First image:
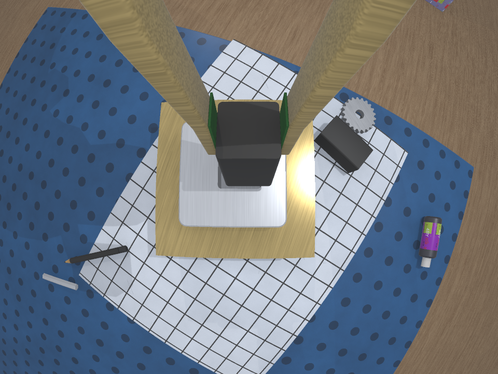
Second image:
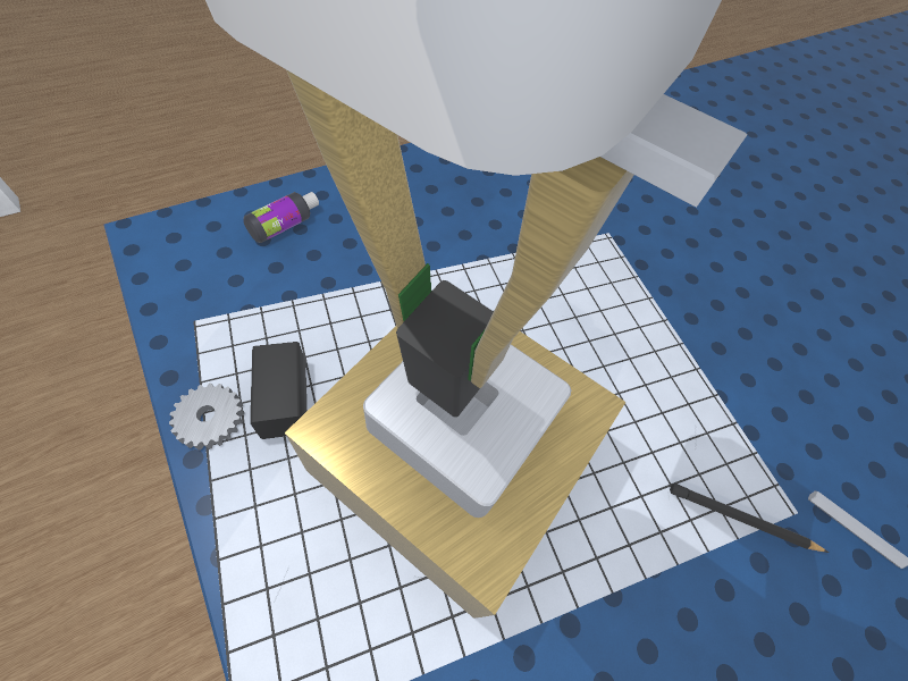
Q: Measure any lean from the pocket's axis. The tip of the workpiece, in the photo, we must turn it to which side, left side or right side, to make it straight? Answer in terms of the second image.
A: left
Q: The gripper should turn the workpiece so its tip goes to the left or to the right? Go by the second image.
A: So the tip goes to the left.
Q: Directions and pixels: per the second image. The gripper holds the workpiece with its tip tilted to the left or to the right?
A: The tip is tilted to the right.
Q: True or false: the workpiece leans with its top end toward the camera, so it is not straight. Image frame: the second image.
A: True
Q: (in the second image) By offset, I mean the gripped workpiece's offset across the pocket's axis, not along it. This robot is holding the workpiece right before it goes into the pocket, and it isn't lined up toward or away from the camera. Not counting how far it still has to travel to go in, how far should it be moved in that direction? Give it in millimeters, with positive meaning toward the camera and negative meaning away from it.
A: +2.9 mm
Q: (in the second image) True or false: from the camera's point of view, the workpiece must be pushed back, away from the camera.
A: False
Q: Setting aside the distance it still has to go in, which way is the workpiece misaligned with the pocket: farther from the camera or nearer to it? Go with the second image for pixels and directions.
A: Farther
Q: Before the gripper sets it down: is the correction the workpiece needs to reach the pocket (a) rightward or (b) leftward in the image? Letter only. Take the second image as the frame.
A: a
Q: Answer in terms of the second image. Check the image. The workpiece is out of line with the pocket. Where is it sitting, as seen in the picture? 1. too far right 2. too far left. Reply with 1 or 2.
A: 2
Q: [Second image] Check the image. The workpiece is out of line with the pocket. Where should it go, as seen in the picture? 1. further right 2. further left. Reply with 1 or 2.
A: 1
